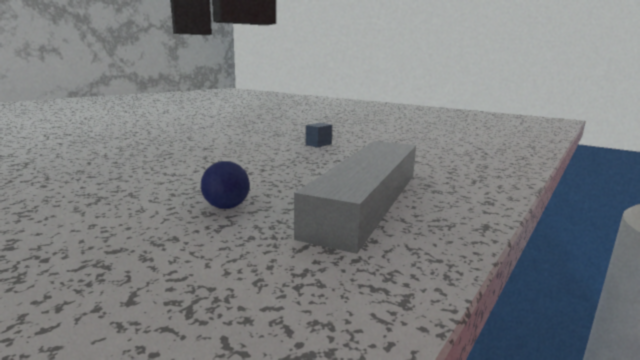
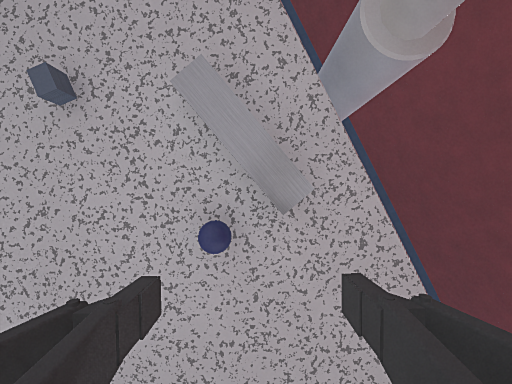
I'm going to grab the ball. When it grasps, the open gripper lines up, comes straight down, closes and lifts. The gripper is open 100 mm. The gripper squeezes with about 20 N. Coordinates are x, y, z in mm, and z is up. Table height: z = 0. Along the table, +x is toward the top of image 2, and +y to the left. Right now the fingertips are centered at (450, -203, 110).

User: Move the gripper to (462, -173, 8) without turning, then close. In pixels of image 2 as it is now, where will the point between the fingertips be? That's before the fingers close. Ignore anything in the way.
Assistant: (223, 234)

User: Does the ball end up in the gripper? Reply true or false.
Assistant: true

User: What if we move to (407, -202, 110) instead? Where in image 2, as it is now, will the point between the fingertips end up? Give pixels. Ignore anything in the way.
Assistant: (250, 369)

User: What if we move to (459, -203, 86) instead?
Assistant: (252, 263)
